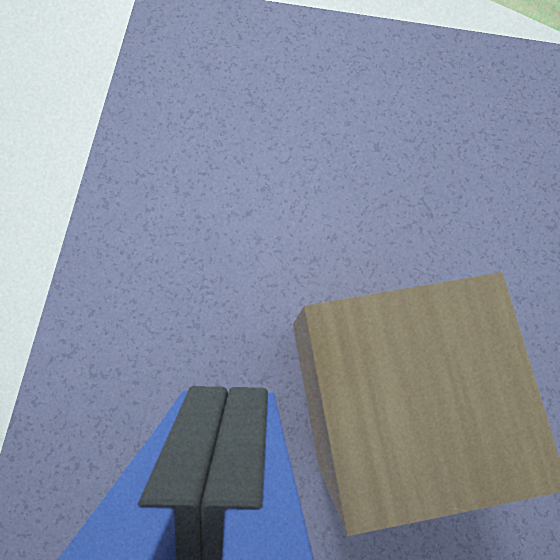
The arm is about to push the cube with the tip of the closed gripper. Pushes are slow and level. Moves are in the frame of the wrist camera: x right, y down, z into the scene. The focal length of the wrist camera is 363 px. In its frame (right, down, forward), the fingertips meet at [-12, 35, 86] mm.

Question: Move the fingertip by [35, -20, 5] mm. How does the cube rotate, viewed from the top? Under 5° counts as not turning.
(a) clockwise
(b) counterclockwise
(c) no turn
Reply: a
